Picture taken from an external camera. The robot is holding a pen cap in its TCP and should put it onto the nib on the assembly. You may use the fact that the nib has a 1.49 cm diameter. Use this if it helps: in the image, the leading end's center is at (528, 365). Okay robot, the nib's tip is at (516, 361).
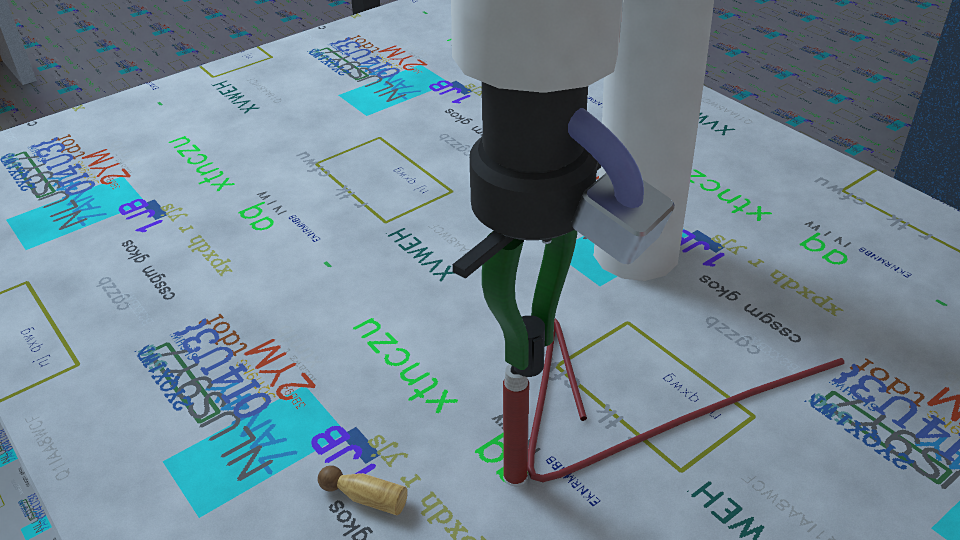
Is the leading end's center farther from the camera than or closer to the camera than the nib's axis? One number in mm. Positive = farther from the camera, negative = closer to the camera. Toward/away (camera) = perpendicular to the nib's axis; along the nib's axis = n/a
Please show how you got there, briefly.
Leading end at (528, 365), nib at (516, 361)
Gap along the axis ≈ 1.9 mm
Pushed straight on, it lands at (528, 368)
Its miss has a component of 6.0 px closer to the camera
Scale that way ≈ 1.18 px/mm
Offset = 6.0 / 1.18 = 5.1 mm
Answer: -5.1
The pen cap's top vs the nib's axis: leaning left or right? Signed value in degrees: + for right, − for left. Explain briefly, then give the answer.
Leading end at (528, 365)
30 mm back along its center line: (529, 331)
If it were straight, that would be at (529, 330)
The difference has a component of 0.2 px left
At about 1.7 px/mm, that's 0.2 / 1.7 = 0.1 mm
Its top leans asin(0.1 / 30) = 0° that way
Answer: 0
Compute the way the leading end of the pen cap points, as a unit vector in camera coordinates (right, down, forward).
[0.02, 0.74, 0.67]
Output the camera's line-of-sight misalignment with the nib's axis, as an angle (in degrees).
44°
